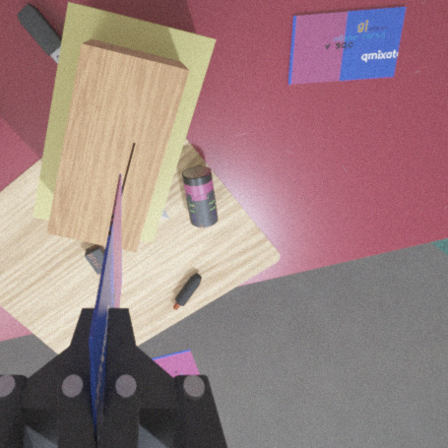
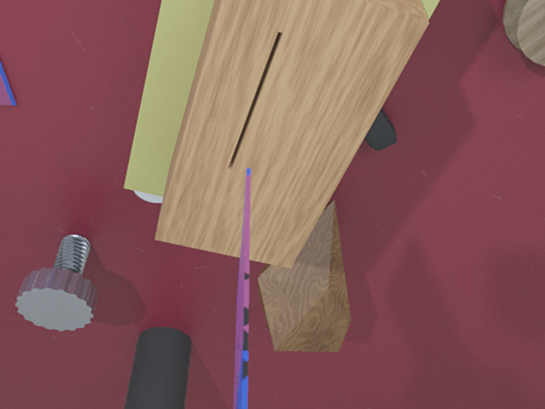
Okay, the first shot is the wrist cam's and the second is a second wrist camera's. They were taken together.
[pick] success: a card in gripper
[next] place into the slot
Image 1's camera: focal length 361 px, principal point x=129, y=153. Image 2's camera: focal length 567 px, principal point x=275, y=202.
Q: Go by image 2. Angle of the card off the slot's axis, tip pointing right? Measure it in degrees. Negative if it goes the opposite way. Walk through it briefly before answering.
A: Tip at x=242, y=244
30 mm back along its center line: x=240, y=352
If it were straight, that would be at x=237, y=349
The difference has a component of 3.0 px right
At about 4.61 px/mm, that's 3.0 / 4.61 = 0.7 mm
Its rear end leans asin(0.7 / 30) = 1° that way, so its tip points left
Answer: -1

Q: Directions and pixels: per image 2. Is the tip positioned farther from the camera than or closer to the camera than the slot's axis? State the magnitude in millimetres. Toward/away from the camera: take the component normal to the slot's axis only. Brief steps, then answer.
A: Image 2: tip at x=242, y=244, slot at x=252, y=107
Image 1: tip at x=120, y=230, slot at x=123, y=185
Let g be the gap along the axis, d the offset away from image 2's camera, and s the offset to the right in image 2
s ≈ -0.8 mm
In image 2 it looks 34.3 mm out along the axis: 0.58 g + 0.82 d = 34.3
In image 1 it looks 19.8 mm out along the axis: 0.44 g - 0.9 d + 0.09 s = 19.8
Solving: g = 53.4 mm, d = 4.0 mm
Answer: 4.0 mm farther

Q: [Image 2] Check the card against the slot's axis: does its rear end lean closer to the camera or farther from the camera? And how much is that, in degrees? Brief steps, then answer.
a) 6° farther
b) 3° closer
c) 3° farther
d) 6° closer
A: If it were straight, the card would be seen about 49° from end-on
It's seen about 52° from end-on
Its rear end leans 52 - 49 = 3° farther from the camera, so its tip points closer to the camera
Answer: c

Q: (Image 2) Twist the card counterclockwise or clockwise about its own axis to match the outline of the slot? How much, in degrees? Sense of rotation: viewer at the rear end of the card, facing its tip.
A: 13° clockwise
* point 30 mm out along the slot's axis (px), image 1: x=121, y=211
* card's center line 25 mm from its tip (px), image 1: x=116, y=265
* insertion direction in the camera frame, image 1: [0.02, -0.35, 0.94]
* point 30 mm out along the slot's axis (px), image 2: x=249, y=170
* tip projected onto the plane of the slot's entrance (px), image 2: x=249, y=117
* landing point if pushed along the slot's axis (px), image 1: x=124, y=179

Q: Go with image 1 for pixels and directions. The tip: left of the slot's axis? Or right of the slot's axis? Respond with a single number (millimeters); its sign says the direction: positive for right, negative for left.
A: 0.4

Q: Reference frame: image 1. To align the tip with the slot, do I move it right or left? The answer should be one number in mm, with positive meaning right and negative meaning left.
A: -0.4
